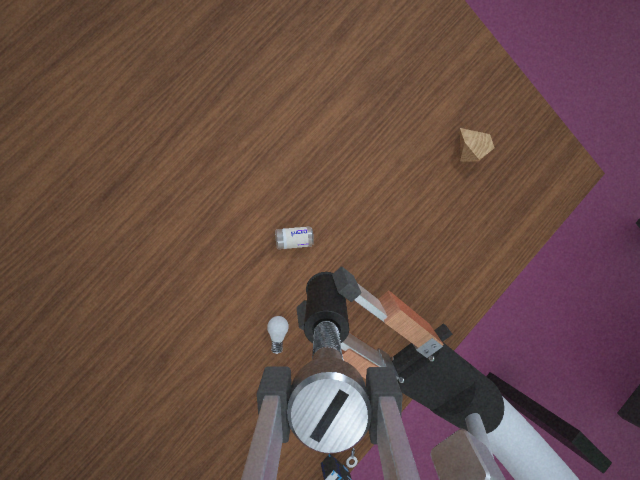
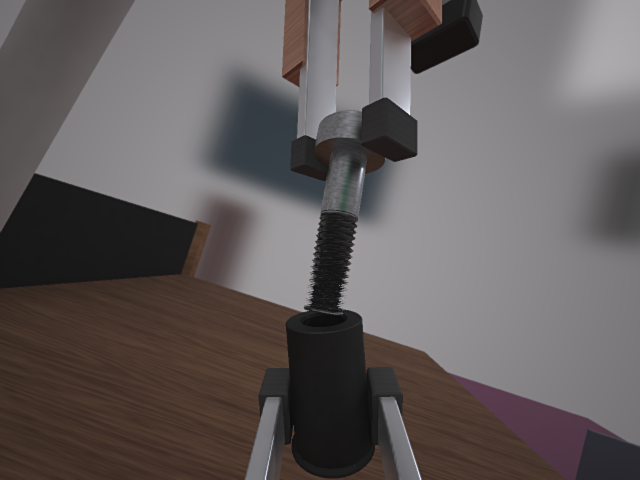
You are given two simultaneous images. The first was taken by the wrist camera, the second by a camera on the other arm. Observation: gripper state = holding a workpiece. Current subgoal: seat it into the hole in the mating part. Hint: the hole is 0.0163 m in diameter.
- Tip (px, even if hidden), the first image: [326, 332]
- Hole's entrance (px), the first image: [326, 329]
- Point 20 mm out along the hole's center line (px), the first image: [326, 353]
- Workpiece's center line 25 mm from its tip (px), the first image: [327, 350]
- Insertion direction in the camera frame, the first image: [0.04, -0.38, 0.92]
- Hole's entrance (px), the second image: [323, 318]
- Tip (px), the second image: [323, 312]
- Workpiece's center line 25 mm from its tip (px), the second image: [333, 249]
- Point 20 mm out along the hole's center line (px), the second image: [319, 267]
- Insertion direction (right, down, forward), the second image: [0.08, 1.00, 0.03]
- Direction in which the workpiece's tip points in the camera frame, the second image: [-0.17, 0.97, -0.18]
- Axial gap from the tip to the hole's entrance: 2.5 mm
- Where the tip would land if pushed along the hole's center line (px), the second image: [323, 318]
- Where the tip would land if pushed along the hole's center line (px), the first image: [326, 330]

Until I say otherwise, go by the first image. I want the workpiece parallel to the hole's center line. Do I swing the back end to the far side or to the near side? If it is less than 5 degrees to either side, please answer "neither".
Far side

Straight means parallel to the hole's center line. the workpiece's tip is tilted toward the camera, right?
no
